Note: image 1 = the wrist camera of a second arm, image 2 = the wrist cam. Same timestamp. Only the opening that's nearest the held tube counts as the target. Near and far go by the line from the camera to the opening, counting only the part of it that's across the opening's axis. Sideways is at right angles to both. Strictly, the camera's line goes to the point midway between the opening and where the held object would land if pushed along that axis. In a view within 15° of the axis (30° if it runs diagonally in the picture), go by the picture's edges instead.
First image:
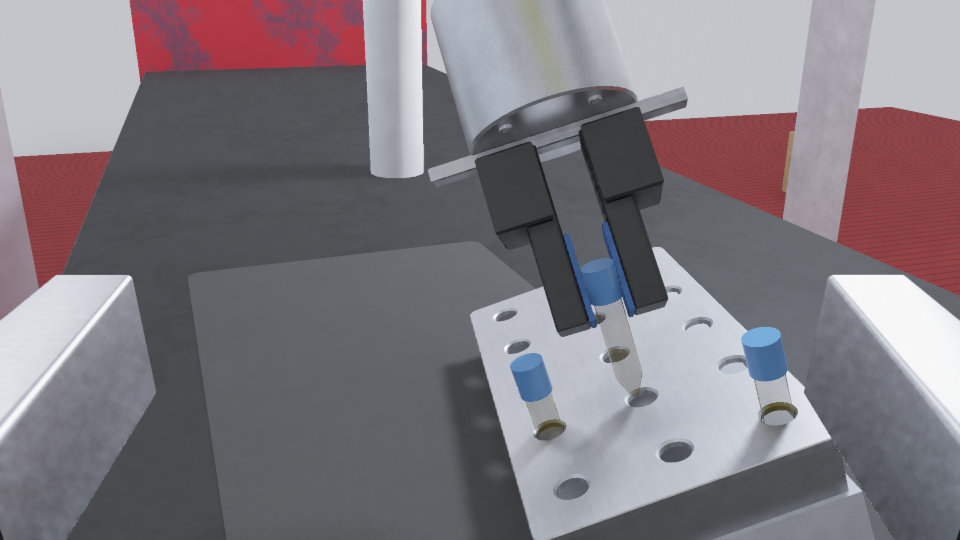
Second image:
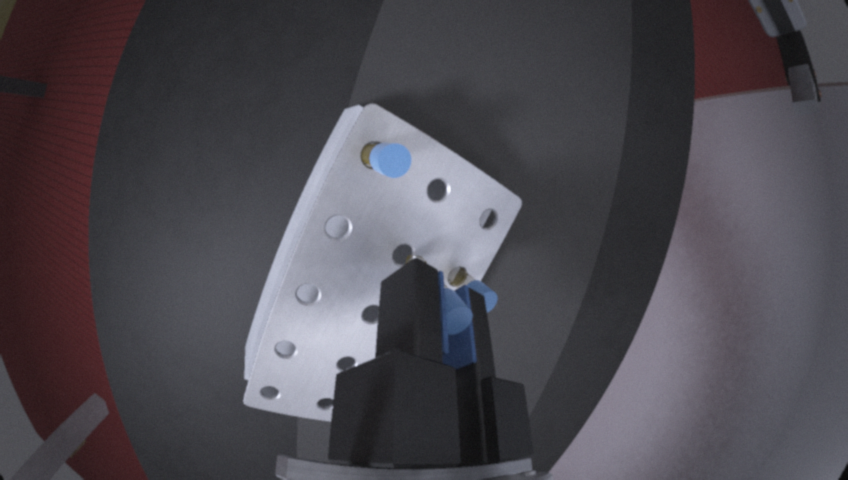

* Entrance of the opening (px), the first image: (641, 397)
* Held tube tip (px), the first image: (635, 395)
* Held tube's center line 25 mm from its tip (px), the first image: (618, 339)
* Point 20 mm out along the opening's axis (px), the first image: (628, 353)
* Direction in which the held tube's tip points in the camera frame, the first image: [0.31, 0.90, 0.31]
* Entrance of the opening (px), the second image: (404, 255)
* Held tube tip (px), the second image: (409, 257)
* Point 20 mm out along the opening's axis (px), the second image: (418, 271)
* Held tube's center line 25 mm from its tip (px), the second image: (426, 280)
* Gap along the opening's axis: 2 mm
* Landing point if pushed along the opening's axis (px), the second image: (408, 255)
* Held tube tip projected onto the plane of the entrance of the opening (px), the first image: (636, 399)

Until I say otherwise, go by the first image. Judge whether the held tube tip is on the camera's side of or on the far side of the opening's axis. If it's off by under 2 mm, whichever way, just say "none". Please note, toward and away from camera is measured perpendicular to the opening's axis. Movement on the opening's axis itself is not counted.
none

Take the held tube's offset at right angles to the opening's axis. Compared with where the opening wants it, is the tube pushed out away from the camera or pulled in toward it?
Pulled in

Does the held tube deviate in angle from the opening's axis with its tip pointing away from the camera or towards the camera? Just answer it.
Towards

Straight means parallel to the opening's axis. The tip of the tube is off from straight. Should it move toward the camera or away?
away

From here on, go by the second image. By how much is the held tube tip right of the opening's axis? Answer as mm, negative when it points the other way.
+1

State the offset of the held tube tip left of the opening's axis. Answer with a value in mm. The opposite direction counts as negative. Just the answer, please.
-1
